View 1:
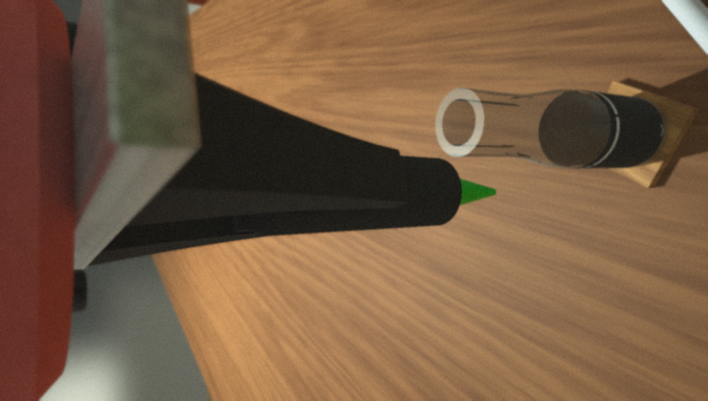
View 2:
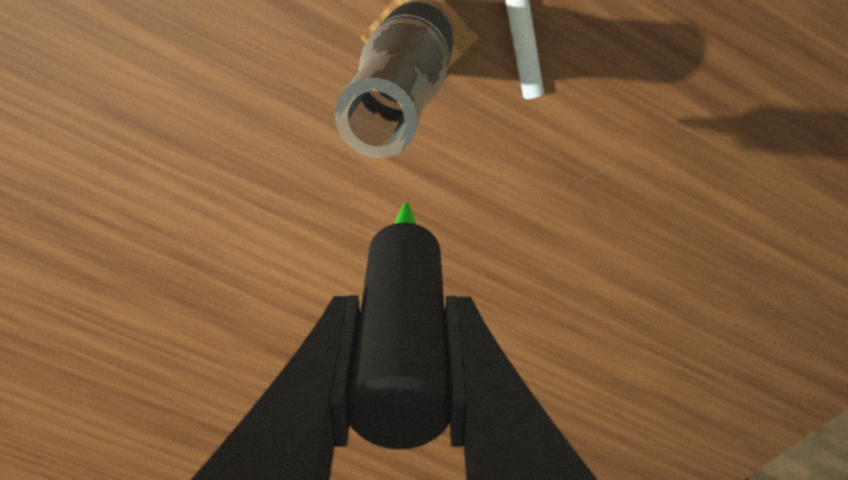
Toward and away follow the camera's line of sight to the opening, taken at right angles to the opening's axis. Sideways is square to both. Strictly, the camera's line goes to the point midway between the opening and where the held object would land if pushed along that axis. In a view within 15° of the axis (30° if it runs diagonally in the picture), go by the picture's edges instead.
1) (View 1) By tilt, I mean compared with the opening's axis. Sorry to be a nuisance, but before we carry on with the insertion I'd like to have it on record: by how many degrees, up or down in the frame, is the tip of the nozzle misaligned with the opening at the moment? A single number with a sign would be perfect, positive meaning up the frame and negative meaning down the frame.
-2°
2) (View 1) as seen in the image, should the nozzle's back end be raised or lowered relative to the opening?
it should be lowered.
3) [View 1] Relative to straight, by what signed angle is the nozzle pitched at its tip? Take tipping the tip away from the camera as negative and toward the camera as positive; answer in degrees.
-6°
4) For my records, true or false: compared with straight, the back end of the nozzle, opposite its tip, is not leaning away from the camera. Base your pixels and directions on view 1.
True
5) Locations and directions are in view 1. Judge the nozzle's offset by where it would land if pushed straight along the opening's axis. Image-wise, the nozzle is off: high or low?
Low
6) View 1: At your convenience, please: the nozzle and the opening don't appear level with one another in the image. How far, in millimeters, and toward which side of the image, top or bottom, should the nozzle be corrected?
Toward the top, 21.2 mm
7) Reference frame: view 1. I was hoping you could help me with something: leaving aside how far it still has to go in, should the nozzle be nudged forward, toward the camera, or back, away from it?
back
